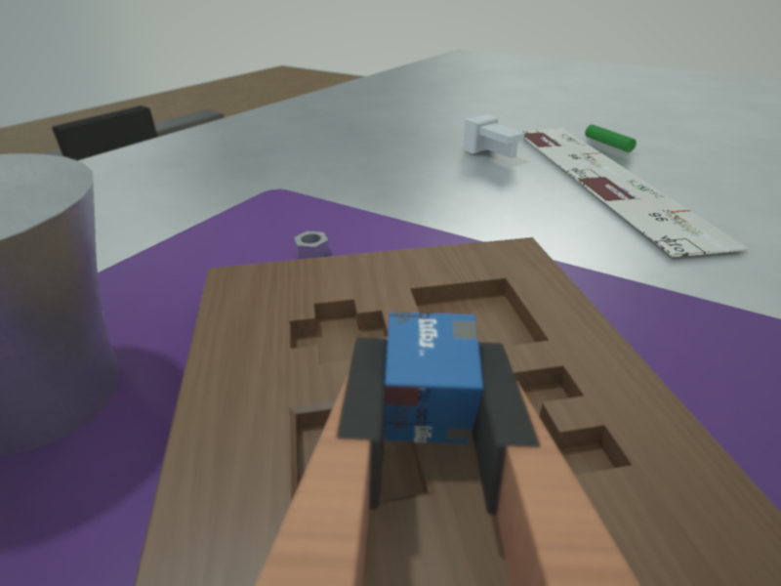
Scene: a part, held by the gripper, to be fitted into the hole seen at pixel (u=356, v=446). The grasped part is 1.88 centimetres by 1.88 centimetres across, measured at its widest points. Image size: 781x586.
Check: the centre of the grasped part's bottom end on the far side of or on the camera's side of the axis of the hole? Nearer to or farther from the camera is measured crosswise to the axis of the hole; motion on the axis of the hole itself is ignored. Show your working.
Bottom at (425, 405), hole at (356, 446)
Gap along the axis ≈ 2.2 mm
Pushed straight in, it lands at (425, 412)
Its miss has a component of 34.0 px away from the camera
Scale that way ≈ 3.43 px/mm
Offset = 34.0 / 3.43 = 9.9 mm
Answer: far side
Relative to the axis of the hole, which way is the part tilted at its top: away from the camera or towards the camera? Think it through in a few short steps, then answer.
If it were straight, the part would be seen about 43° from end-on
It's seen about 31° from end-on
Its top leans 43 - 31 = 12° towards the camera, so its bottom points away from the camera
Answer: towards
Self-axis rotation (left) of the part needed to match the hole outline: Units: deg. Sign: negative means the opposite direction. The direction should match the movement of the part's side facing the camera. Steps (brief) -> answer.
Across its bottom, its midline runs from (386, 404) to (465, 407)
Matched to the hole, that would run from (387, 412) to (463, 399)
So it's rolled about 13° left
Answer: -13
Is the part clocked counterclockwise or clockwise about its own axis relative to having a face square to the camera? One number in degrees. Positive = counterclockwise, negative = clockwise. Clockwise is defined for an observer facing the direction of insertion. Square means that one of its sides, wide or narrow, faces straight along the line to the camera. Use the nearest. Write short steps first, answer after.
Across its bottom, its midline runs from (386, 404) to (465, 407)
Square to the camera, that would run from (387, 400) to (465, 411)
So it's rolled about 7° counterclockwise
Answer: 7
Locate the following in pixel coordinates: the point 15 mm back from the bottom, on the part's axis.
(430, 369)
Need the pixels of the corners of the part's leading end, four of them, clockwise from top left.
(388, 371), (462, 374), (468, 444), (384, 440)
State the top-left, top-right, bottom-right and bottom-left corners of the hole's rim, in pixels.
(294, 410), (402, 395), (428, 489), (297, 511)
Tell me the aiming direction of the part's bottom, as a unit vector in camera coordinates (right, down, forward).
[-0.01, 0.69, 0.72]
